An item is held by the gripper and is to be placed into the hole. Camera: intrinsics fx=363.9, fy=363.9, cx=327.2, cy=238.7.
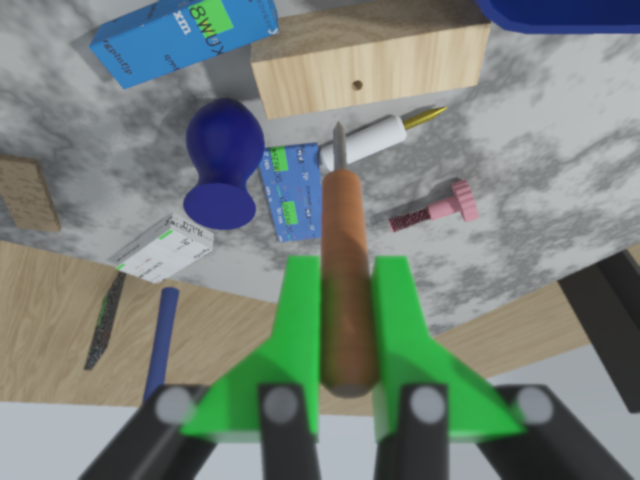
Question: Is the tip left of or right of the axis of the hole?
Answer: Left
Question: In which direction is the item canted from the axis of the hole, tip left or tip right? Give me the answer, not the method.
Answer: Right
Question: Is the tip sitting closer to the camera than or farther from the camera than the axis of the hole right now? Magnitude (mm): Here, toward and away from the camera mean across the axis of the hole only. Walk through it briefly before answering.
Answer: Tip at (338, 121), hole at (357, 85)
Gap along the axis ≈ 34.9 mm
Pushed straight in, it lands at (327, 67)
Its miss has a component of 25.9 px closer to the camera
Scale that way ≈ 2.3 px/mm
Offset = 25.9 / 2.3 = 11.3 mm
Answer: 11.3 mm closer
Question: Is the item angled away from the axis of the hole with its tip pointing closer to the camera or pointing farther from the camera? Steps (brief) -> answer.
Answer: If it were straight, the item would be seen about 37° from end-on
It's seen about 29° from end-on
Its tail end leans 37 - 29 = 8° closer to the camera, so its tip points farther from the camera
Answer: Farther
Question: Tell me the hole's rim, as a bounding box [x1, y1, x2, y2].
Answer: [351, 80, 362, 90]
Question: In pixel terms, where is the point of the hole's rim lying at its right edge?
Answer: (362, 83)
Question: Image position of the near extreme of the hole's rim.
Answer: (356, 80)
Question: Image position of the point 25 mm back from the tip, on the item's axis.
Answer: (340, 165)
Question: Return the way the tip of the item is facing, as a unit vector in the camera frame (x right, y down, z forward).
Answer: [0.00, -0.72, 0.69]
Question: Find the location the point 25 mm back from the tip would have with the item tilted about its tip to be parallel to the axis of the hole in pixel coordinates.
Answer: (349, 173)
